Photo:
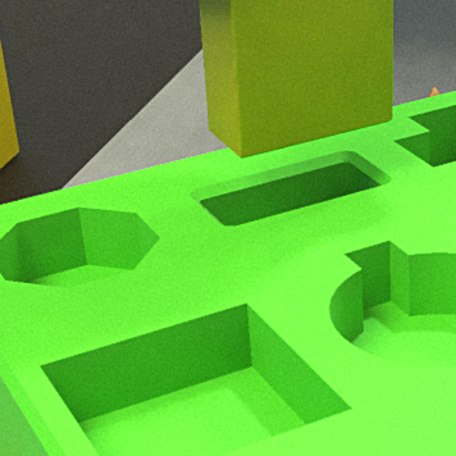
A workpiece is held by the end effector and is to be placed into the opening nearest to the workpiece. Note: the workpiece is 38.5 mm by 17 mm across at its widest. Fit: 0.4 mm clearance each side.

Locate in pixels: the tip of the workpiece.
[301, 127]
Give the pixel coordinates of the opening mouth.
[291, 186]
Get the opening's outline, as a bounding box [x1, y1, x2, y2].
[196, 153, 385, 223]
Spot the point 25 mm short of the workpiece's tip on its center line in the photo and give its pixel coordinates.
[297, 20]
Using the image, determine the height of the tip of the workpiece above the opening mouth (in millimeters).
13.9 mm
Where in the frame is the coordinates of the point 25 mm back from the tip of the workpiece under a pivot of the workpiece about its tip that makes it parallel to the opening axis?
[295, 19]
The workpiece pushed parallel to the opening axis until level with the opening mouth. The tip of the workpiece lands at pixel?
[304, 182]
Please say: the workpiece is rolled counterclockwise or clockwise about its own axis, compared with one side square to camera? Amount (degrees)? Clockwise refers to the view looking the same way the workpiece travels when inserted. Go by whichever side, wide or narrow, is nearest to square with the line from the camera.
Counterclockwise, 26.7°
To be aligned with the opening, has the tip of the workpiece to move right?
No
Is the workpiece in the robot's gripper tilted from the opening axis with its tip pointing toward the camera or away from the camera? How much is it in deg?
Away, 1.6°
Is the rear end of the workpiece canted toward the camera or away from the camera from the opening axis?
Toward
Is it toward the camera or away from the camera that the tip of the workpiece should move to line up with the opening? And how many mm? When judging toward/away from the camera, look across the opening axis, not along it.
Toward, 1.6 mm
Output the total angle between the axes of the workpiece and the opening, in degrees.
1.9°
